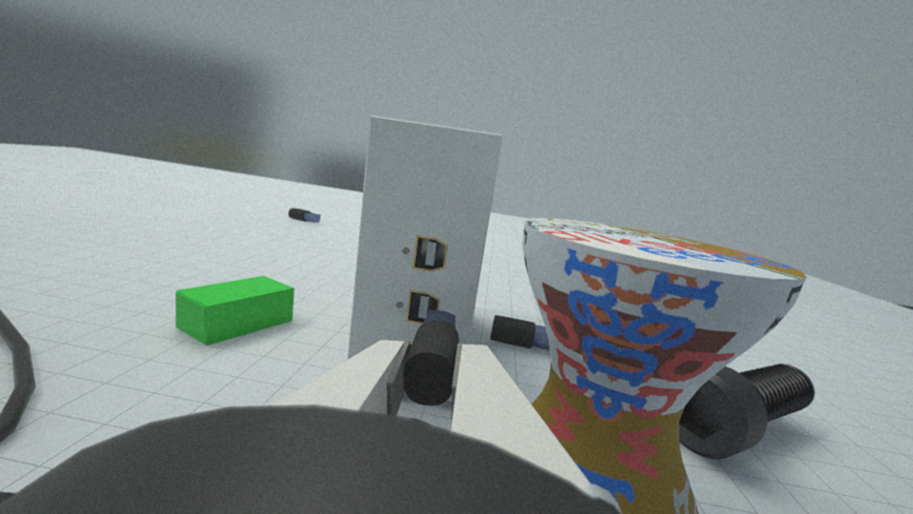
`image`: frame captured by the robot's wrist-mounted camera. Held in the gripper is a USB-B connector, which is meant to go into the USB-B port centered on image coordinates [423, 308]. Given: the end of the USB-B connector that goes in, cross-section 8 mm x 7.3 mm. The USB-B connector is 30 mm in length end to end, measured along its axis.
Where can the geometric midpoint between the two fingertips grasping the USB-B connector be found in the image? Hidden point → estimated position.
x=433, y=360
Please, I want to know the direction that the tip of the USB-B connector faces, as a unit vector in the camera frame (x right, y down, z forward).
[0.06, -0.21, 0.98]
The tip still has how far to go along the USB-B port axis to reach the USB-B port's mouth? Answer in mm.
6.1 mm
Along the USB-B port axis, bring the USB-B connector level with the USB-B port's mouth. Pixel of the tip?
x=443, y=316
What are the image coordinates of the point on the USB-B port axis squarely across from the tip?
x=420, y=315
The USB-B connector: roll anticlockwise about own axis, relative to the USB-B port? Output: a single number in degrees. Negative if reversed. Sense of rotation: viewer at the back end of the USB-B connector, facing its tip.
7
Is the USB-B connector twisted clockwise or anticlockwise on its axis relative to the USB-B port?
Anticlockwise
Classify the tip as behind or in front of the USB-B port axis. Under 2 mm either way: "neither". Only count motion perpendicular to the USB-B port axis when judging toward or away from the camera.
neither
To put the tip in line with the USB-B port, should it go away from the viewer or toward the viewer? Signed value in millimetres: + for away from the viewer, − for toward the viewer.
-0.5
